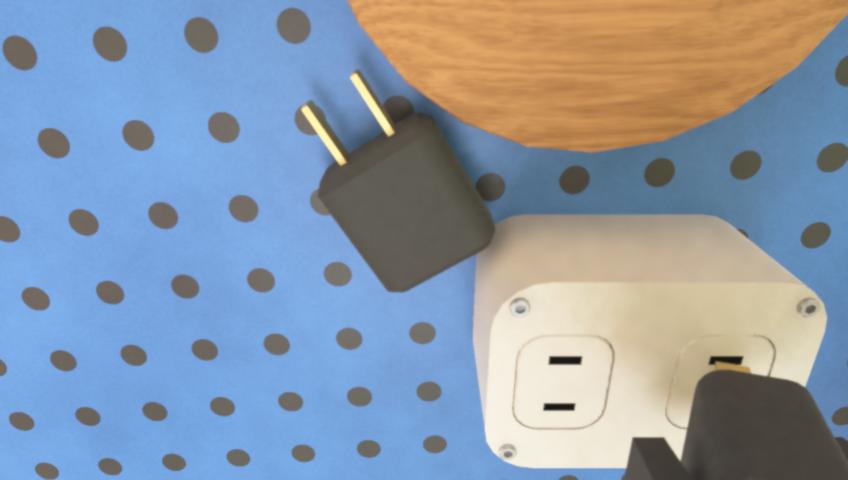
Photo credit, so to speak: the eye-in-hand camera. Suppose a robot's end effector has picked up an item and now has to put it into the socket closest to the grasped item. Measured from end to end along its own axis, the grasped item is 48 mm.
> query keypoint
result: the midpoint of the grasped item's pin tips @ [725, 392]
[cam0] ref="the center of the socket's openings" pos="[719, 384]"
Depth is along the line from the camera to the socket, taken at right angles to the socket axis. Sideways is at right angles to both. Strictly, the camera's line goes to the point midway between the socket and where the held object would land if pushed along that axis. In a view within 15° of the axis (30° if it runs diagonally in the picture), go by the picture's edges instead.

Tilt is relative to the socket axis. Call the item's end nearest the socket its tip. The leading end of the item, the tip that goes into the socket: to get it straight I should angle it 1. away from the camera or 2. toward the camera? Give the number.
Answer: 2
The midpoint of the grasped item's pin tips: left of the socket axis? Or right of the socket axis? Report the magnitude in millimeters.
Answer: 0 mm
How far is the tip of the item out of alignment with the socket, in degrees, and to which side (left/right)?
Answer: 11 degrees, right
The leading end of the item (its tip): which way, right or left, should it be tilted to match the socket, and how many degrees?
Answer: Left, 11°
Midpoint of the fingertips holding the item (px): [727, 451]
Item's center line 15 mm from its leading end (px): [738, 436]
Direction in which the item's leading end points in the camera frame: [0.31, -0.31, 0.90]
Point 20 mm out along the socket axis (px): [770, 454]
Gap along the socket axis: 3 mm
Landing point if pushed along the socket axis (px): [719, 384]
